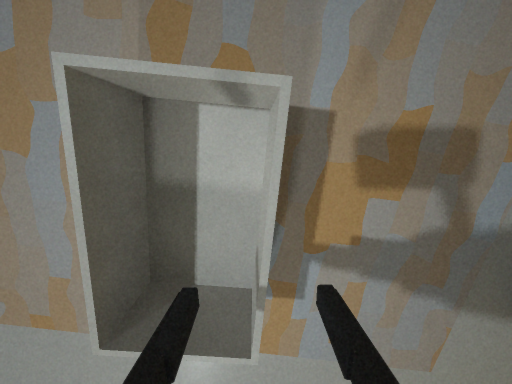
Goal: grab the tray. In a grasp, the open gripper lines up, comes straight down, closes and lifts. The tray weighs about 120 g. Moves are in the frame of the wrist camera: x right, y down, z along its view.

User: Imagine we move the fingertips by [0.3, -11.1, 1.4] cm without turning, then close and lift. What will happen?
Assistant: The fingers miss it, and close on air.
